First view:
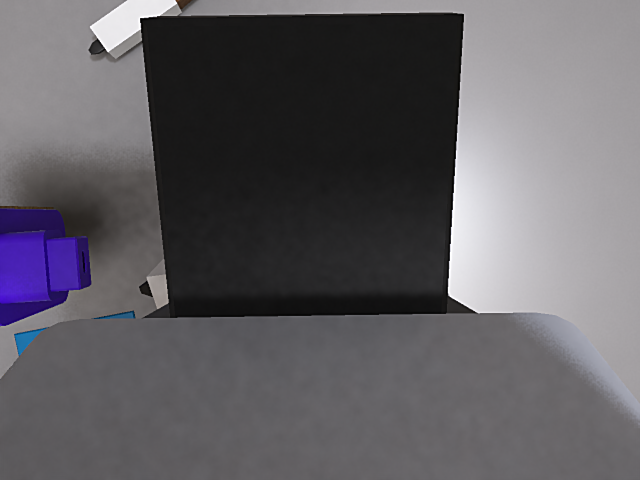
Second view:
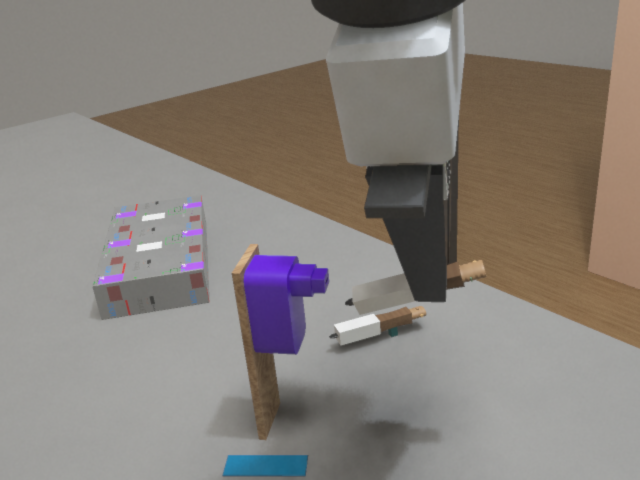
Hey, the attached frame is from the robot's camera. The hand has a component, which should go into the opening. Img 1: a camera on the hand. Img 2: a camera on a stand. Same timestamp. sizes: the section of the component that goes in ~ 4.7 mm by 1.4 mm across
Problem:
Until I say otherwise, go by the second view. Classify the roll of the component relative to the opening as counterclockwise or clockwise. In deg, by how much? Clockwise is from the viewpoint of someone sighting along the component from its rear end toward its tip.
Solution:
19 degrees counterclockwise
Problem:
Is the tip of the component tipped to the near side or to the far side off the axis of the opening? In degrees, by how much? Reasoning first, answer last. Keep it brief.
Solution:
If it were straight, the component would be seen about 80° from end-on
It's seen about 76° from end-on
Its rear end leans 80 - 76 = 4° to the near side, so its tip points to the far side
So: 4 degrees to the far side
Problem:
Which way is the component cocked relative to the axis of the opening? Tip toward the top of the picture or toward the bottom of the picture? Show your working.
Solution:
Tip at (345, 303)
50 mm back along its center line: (439, 279)
If it were straight, that would be at (442, 307)
The difference has a component of 27.5 px toward the top of the picture
At about 1.99 px/mm, that's 27.5 / 1.99 = 13.8 mm
Its rear end leans asin(13.8 / 50) = 16° that way, so its tip points toward the bottom of the picture
So: Down
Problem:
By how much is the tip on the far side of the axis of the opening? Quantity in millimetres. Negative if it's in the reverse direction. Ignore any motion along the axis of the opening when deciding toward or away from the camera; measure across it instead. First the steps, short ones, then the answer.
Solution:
The second view: tip at (345, 303), opening at (326, 280)
The first view: tip at (140, 289), opening at (84, 262)
Let g be the gap along the axis, d the offset away from the second view's camera, and s the offset downward in the second view
s ≈ 11.5 mm
In the second view it looks 10.0 mm out along the axis: 0.98 g + 0.21 d = 10.0
In the first view it looks 7.9 mm across the axis (down is positive): -0.88 d + 0.48 s = 7.9
Solving: g = 10.8 mm, d = -2.7 mm
So: -2.7
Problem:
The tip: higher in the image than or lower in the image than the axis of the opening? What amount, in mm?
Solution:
11.5 mm lower
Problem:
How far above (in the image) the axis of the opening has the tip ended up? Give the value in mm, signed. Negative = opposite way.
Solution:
-11.5
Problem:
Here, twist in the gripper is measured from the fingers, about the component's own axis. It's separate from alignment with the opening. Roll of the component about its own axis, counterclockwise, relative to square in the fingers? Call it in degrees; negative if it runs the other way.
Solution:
3
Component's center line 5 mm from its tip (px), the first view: (158, 287)
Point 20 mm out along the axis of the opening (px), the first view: (168, 256)
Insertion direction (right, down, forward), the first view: [-1.00, 0.07, -0.04]
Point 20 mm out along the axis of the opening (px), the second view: (364, 282)
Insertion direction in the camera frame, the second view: [-0.98, -0.02, 0.22]
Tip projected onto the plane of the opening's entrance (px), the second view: (324, 302)
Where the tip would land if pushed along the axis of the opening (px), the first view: (97, 292)
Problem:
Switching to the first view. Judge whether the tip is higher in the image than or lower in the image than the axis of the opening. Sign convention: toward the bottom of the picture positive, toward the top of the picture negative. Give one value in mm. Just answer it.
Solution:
7.7
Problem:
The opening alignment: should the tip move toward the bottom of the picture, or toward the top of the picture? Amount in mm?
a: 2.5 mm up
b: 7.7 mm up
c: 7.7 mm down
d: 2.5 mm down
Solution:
b
